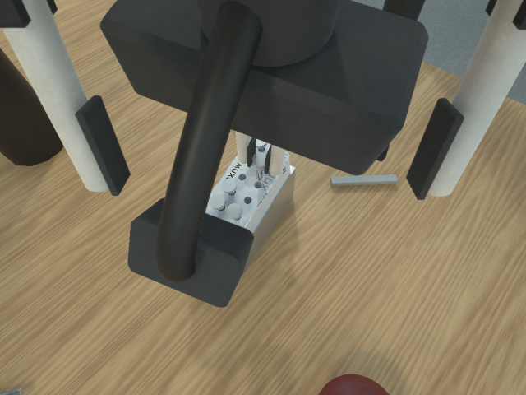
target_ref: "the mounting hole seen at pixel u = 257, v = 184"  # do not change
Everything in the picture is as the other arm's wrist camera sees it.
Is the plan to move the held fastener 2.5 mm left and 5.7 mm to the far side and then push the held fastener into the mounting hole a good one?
Not yet. That move goes the wrong way. Swing the held fastener's rear end 7° left and 6° to the far side, pivoting on its tip. Shift the held fastener 2.5 mm left and 5.7 mm to the near side. Then push it straight in.

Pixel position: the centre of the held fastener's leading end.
(259, 178)

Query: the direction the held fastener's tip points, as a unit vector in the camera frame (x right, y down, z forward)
[-0.03, 0.34, 0.94]

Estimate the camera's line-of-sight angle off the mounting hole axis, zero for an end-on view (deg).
27°

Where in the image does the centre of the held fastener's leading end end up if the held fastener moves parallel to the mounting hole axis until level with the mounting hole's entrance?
(259, 178)
